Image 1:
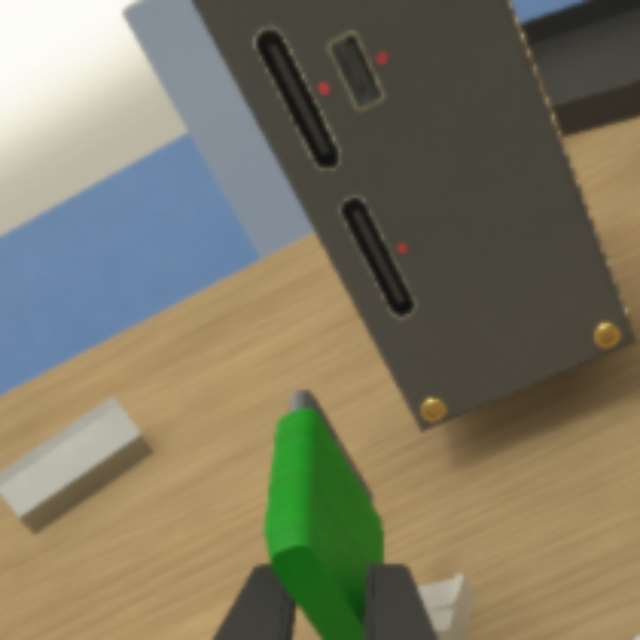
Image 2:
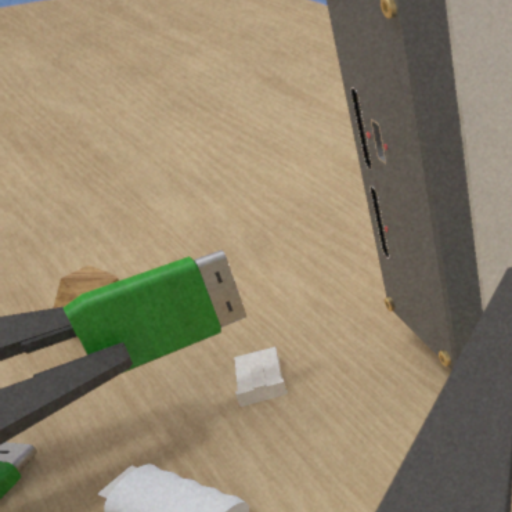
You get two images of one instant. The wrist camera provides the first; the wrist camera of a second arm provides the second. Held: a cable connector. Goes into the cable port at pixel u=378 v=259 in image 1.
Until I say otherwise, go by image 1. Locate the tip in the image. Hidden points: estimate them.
(332, 449)
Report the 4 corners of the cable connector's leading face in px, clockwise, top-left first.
(285, 396), (308, 385), (376, 499), (354, 508)
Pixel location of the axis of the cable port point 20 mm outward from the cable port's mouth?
(378, 296)
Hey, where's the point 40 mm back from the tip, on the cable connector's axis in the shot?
(327, 579)
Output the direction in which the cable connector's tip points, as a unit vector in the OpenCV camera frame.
[-0.03, -0.61, 0.80]
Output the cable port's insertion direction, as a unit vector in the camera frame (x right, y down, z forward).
[0.00, -0.60, 0.80]
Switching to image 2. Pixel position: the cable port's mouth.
(380, 223)
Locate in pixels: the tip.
(234, 284)
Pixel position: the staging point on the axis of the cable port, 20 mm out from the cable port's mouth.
(326, 242)
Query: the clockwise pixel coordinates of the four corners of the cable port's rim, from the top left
(369, 185), (376, 190), (389, 259), (383, 253)
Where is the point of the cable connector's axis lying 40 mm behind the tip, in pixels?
(108, 332)
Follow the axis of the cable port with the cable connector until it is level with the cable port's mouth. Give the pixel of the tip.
(367, 236)
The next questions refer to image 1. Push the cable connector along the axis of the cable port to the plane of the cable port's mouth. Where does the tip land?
(341, 337)
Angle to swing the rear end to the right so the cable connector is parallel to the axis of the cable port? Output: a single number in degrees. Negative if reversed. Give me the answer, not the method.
-1
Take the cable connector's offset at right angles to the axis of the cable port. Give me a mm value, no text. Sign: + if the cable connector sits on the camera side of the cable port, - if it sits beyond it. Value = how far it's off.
-18.5
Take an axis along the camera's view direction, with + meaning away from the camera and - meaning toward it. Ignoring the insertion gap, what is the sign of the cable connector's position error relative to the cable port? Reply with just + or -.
+
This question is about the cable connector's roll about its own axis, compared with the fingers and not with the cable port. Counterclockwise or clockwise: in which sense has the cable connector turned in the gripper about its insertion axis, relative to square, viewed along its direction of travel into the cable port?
Counterclockwise
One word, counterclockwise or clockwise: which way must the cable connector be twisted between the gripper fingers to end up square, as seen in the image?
clockwise
